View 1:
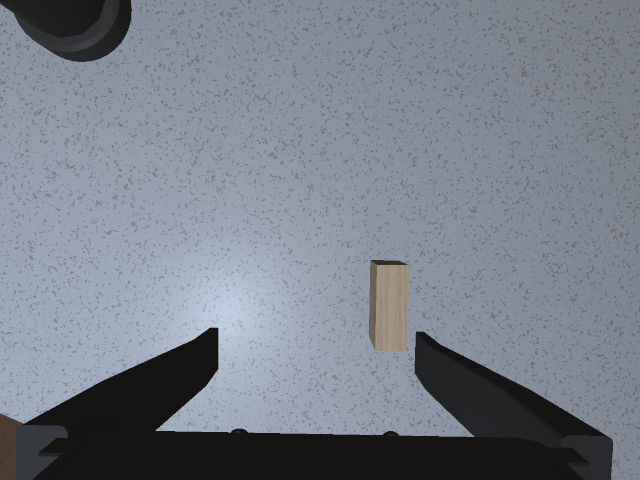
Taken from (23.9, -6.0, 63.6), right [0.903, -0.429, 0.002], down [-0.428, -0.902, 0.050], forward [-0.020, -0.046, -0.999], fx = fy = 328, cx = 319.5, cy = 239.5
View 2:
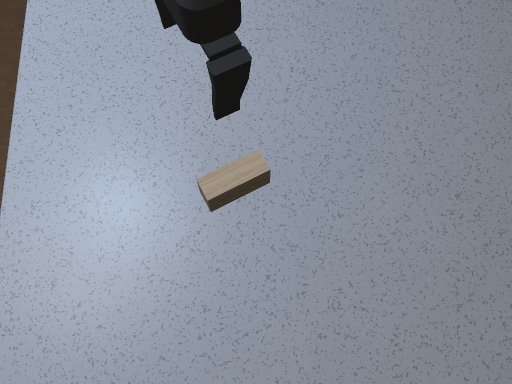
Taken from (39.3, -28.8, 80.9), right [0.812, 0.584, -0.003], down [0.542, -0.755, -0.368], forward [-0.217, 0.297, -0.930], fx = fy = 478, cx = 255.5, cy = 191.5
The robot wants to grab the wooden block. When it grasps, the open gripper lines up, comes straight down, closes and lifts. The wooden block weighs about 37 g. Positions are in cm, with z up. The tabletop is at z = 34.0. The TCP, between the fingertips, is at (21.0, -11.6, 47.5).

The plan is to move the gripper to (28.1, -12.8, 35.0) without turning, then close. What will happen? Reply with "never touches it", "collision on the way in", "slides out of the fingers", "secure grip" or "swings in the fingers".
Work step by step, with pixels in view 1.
Open fingertips: (340, 271) and (452, 274)
Their height above the table: 1.0 cm
Way in: clear.
The fingers overlap it by 2.4 cm from their tips.
Width at the pads: 2.7 cm
Once gripped, the pads press on it head-on.
Weight: about 37 g
Center of mass: (387, 303), 2.8 cm horizontally from the middle of where it's gripped
The pads can hold that.
Answer: secure grip
